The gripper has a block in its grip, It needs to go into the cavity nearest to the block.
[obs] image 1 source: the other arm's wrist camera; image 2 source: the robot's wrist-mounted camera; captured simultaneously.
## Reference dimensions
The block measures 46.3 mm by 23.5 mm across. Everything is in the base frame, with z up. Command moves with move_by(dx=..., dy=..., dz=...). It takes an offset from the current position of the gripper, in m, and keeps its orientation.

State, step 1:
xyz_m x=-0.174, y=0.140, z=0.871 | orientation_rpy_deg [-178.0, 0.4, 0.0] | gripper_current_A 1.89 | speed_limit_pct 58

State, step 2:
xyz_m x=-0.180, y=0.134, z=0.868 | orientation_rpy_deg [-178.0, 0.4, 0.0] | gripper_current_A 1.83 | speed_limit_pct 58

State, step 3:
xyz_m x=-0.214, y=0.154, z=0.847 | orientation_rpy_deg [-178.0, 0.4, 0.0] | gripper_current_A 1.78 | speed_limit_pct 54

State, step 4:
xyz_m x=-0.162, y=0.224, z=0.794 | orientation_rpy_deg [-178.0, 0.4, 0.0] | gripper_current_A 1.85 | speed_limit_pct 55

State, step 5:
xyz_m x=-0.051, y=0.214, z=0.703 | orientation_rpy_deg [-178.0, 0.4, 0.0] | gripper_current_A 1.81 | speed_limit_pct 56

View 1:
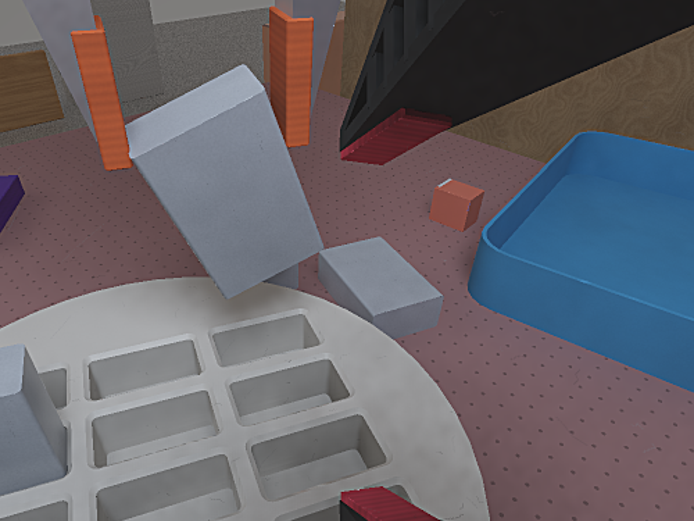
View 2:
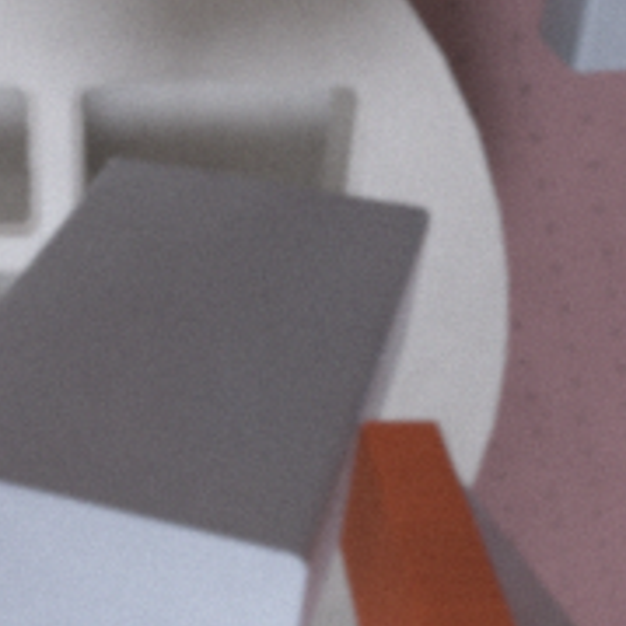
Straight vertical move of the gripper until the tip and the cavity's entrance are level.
move_by(dx=0.000, dy=0.000, dz=-0.042)
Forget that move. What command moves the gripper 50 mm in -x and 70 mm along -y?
move_by(dx=-0.050, dy=-0.070, dz=0.000)
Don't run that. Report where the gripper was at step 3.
x=-0.214, y=0.154, z=0.847
